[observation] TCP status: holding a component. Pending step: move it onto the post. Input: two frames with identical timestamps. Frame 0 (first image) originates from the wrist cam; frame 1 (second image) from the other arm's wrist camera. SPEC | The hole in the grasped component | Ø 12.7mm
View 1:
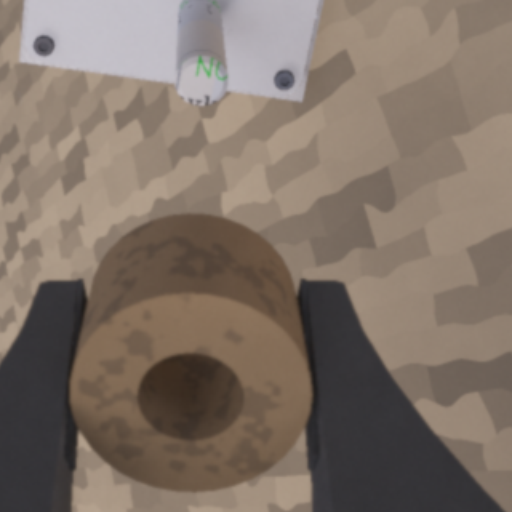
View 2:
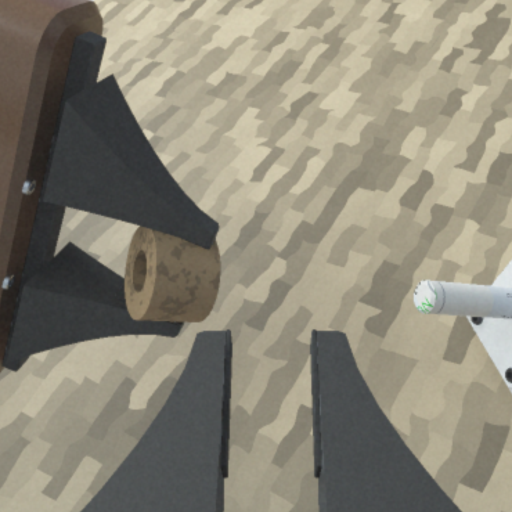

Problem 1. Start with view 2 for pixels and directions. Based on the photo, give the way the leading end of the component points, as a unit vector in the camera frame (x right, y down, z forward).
[0.87, 0.12, 0.47]
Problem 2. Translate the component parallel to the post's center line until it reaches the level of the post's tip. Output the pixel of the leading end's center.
[425, 293]
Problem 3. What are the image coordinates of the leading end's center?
[201, 275]
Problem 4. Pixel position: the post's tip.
[422, 296]
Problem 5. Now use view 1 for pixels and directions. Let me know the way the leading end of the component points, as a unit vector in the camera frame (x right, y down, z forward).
[0.01, -0.36, 0.93]
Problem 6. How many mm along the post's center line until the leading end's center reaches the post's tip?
87.7 mm
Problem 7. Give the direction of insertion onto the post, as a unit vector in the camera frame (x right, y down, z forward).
[0.00, -0.39, 0.92]
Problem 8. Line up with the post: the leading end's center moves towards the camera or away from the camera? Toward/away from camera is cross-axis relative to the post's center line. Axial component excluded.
away
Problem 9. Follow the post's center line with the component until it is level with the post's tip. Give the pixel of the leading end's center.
[192, 80]
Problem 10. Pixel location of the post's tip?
[201, 83]
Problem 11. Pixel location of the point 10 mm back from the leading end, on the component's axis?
[191, 347]
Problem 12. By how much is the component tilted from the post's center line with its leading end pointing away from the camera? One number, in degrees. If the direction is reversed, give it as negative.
+2
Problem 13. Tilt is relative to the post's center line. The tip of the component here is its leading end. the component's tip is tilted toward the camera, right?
no
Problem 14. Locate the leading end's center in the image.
[192, 304]
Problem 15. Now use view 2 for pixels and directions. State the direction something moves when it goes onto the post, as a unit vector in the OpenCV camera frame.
[0.89, 0.12, 0.44]
